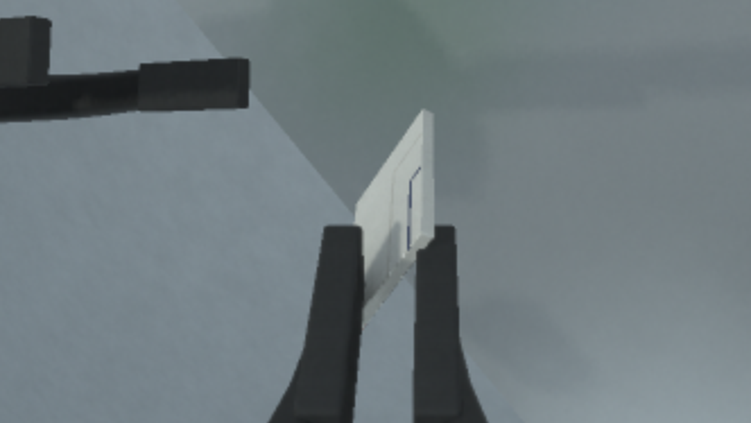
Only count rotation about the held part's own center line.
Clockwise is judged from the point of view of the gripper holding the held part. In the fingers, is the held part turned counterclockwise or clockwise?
Clockwise

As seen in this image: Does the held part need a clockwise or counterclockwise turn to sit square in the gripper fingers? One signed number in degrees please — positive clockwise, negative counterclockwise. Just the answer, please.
-31
